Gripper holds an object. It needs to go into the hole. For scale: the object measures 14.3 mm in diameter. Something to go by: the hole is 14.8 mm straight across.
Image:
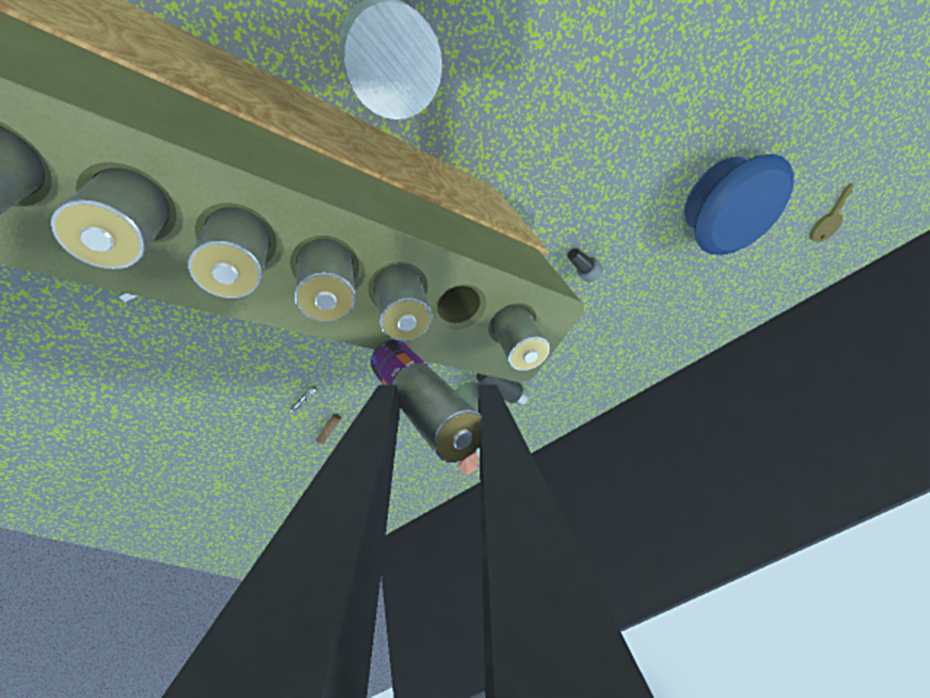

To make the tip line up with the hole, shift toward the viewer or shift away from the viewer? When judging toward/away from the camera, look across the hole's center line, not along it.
toward

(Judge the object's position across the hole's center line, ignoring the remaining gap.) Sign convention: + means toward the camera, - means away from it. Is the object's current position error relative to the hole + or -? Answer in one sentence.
The error is -.

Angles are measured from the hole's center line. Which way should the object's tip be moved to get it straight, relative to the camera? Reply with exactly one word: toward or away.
toward
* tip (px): (390, 359)
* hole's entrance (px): (460, 307)
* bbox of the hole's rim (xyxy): [438, 288, 481, 325]
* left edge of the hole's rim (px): (438, 314)
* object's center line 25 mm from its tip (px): (420, 391)
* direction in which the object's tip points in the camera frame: [-0.48, -0.35, 0.80]
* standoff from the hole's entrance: 2.5 mm
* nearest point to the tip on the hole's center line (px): (461, 312)
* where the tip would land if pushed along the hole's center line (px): (389, 354)
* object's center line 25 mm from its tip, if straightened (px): (401, 415)
